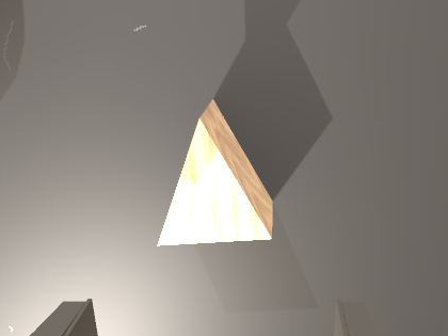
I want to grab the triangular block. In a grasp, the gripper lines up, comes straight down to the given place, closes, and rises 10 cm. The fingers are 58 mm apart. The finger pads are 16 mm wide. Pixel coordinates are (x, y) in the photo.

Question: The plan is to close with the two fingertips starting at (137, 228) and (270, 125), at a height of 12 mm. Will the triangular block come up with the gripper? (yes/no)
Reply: yes
